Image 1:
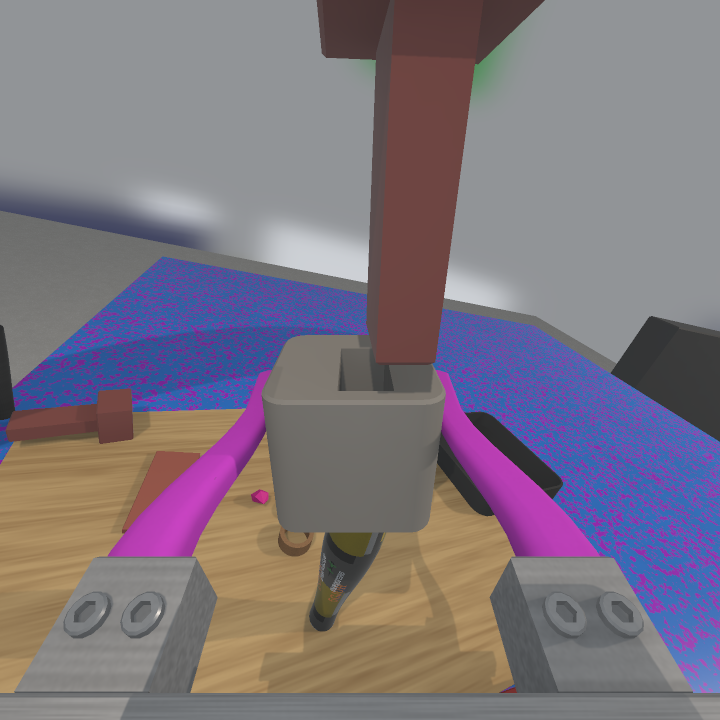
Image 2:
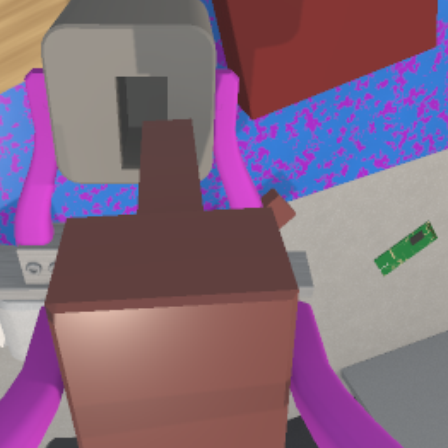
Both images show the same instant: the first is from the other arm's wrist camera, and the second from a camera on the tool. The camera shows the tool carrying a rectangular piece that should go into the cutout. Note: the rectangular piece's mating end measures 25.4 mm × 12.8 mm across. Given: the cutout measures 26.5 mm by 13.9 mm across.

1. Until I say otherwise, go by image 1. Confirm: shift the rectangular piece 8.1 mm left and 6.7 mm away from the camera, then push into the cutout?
No. Twist the rectangular piece 2.7 degrees clockwise, as seen from its rear end. Then make that move, and slide it straight in.
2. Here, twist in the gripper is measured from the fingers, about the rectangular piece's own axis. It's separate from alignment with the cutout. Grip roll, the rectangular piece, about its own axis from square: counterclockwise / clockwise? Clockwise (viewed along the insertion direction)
Counterclockwise
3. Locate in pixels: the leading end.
(395, 344)
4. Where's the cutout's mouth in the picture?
(364, 366)
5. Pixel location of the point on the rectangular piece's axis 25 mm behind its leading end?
(404, 237)
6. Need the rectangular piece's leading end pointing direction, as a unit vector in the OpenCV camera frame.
[-0.02, 0.91, 0.42]
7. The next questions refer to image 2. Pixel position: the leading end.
(170, 164)
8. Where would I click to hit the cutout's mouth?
(143, 125)
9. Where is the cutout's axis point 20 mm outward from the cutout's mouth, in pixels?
(139, 153)
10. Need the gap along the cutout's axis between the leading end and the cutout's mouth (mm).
9.8
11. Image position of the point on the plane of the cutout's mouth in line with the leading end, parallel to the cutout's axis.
(170, 150)
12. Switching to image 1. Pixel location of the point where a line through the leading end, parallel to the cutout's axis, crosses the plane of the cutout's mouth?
(393, 379)
